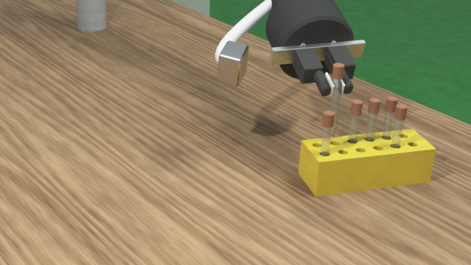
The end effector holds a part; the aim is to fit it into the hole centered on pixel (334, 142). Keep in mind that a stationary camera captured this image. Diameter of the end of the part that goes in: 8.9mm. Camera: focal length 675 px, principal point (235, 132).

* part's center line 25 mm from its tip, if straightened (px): (334, 114)
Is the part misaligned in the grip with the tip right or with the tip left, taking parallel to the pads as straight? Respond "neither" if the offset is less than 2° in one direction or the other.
neither
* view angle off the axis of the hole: 63.4°
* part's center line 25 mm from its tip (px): (334, 114)
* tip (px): (332, 136)
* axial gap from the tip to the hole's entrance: 2.1 mm
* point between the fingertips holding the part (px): (337, 91)
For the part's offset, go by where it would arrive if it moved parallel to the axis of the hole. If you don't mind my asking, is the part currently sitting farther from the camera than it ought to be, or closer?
farther
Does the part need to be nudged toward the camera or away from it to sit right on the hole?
Toward it
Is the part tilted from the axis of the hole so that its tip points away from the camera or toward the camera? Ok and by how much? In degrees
away, 2.5°
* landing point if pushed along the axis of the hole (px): (332, 138)
